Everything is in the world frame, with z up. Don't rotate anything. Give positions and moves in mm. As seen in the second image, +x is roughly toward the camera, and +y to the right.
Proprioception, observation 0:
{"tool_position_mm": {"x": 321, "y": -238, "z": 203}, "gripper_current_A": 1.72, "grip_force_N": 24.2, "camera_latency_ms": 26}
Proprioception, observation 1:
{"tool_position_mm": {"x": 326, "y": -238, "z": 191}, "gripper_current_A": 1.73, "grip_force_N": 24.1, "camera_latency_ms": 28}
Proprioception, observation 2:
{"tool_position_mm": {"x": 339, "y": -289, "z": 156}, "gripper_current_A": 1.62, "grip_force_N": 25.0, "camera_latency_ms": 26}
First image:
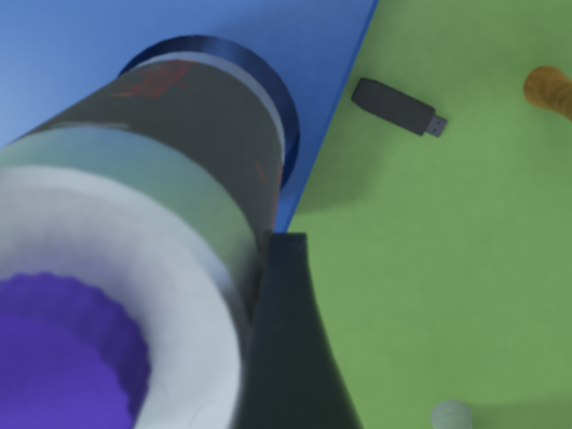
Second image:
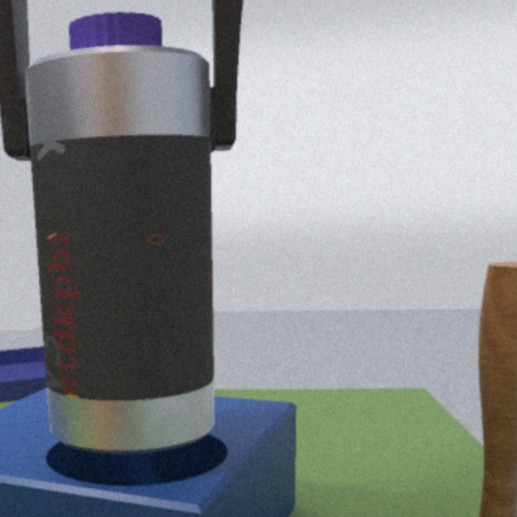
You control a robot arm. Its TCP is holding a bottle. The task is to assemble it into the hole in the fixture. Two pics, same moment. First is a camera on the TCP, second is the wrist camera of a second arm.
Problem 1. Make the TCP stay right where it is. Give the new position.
{"x": 339, "y": -289, "z": 156}
